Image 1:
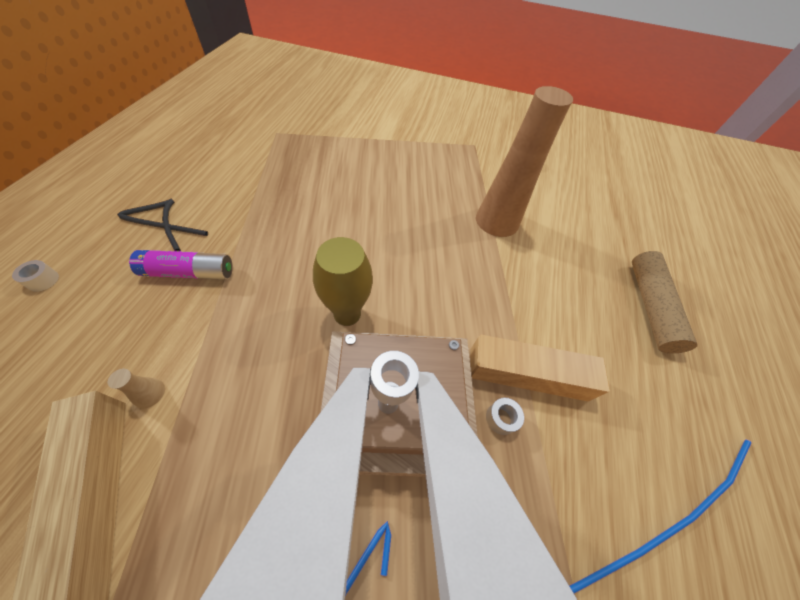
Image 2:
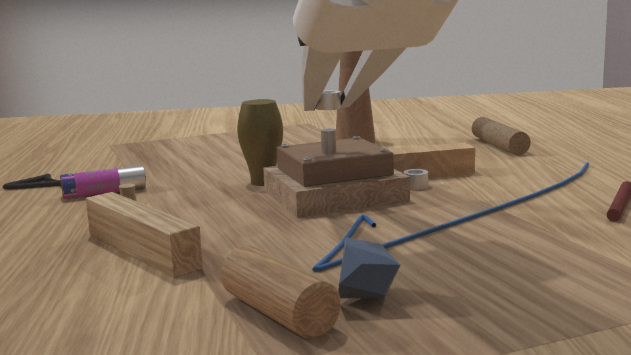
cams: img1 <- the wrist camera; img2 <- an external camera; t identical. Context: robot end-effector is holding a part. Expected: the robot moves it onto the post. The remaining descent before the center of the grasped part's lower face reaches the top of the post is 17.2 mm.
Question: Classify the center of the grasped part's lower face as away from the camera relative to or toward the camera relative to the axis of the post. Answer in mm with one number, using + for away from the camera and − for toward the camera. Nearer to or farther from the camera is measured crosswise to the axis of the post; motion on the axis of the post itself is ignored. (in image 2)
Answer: -0.1

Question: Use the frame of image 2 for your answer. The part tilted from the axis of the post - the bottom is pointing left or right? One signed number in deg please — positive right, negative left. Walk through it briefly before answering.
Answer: Bottom at (327, 108)
10 mm back along its center line: (327, 95)
If it were straight, that would be at (327, 96)
The difference has a component of 0.3 px right
At about 1.27 px/mm, that's 0.3 / 1.27 = 0.2 mm
Its tail end leans asin(0.2 / 10) = 1° that way, so its bottom points left
=> -1

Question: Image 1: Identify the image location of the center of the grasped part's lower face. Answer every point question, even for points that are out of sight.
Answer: (392, 383)

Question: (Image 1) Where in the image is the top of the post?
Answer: (390, 393)

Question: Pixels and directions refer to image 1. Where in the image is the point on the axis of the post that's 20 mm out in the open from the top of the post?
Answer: (392, 381)

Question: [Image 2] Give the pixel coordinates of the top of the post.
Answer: (328, 129)

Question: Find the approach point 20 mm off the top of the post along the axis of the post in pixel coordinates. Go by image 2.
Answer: (327, 104)

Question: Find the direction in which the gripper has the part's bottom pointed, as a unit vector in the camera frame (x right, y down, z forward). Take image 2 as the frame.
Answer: [0.01, 0.98, 0.21]

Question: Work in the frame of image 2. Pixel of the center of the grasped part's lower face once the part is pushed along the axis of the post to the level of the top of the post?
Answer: (328, 129)

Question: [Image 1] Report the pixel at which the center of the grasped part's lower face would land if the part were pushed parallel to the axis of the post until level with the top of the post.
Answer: (390, 393)

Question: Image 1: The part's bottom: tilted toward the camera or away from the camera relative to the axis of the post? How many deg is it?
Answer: toward, 2°
